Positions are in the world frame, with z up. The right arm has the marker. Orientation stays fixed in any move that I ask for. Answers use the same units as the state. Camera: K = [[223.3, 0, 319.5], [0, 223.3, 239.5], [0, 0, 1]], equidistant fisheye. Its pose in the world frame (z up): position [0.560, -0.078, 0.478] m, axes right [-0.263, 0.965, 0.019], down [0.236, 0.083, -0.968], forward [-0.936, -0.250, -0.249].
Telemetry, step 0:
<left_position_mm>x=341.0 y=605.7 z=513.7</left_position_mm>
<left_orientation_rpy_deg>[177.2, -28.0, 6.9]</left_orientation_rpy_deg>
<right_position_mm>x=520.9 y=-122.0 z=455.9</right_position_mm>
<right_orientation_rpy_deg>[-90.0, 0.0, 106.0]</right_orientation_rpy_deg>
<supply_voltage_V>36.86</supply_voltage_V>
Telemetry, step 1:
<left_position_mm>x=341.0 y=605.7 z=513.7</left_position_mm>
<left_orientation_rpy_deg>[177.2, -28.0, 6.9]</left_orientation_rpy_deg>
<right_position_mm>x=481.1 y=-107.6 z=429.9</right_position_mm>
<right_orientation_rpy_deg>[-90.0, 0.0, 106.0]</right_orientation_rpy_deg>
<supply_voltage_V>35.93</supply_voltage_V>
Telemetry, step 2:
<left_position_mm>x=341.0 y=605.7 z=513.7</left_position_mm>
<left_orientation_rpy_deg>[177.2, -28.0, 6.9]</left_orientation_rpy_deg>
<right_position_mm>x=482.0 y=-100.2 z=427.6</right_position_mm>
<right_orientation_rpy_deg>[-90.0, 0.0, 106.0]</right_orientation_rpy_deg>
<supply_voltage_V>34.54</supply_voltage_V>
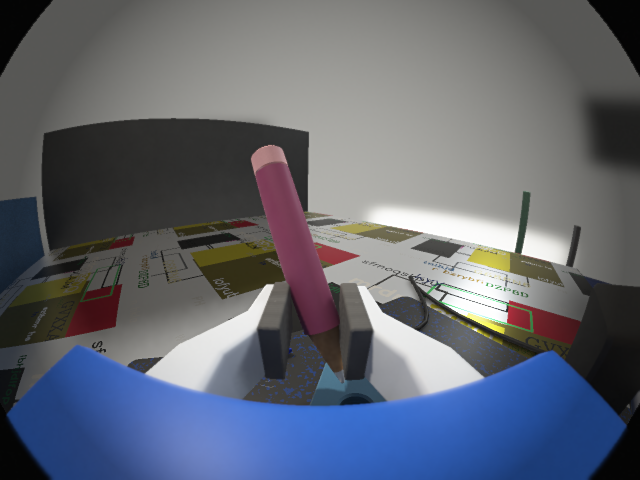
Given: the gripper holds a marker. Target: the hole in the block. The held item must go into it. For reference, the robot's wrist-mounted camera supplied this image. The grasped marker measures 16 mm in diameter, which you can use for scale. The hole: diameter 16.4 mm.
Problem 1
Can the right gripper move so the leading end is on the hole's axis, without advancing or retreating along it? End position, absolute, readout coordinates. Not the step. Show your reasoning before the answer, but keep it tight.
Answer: Now at x=482.0 y=-100.2 z=427.6
Move by x=0.3 y=8.1 z=0.0
x: 482.0 + 0.3 = 482.3
y: -100.2 + 8.1 = -92.1
z: 427.6 + 0.0 = 427.6
Final answer: x=482.3 y=-92.1 z=427.6

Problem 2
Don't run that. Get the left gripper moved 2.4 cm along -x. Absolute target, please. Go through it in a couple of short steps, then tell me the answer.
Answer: Now at x=341.0 y=605.7 z=513.7
Move by x=-24.0 y=0.0 z=0.0
x: 341.0 - 24.0 = 317.0
y: 605.7 + 0.0 = 605.7
z: 513.7 + 0.0 = 513.7
Final answer: x=317.0 y=605.7 z=513.7
